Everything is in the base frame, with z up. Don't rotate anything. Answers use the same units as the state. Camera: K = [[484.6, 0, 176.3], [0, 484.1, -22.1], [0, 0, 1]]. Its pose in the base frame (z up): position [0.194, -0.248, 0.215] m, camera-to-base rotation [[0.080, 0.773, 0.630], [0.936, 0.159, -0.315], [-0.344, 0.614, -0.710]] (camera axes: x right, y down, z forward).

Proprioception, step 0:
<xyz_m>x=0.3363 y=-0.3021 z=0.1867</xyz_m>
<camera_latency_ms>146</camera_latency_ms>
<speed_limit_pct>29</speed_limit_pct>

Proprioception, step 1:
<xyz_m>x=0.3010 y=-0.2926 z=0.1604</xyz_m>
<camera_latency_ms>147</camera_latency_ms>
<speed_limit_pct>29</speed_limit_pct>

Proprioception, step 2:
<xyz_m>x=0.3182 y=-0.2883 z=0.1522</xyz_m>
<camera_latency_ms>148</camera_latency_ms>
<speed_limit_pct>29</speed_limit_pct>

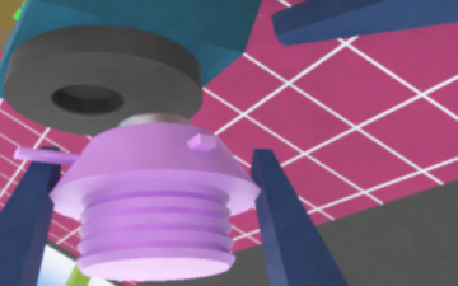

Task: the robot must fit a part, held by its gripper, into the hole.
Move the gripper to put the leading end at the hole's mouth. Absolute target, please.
x=0.3310 y=-0.3194 z=0.1418
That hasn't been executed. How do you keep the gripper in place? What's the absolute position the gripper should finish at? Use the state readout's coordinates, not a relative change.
x=0.3182 y=-0.2883 z=0.1522
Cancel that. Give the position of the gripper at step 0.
x=0.3363 y=-0.3021 z=0.1867
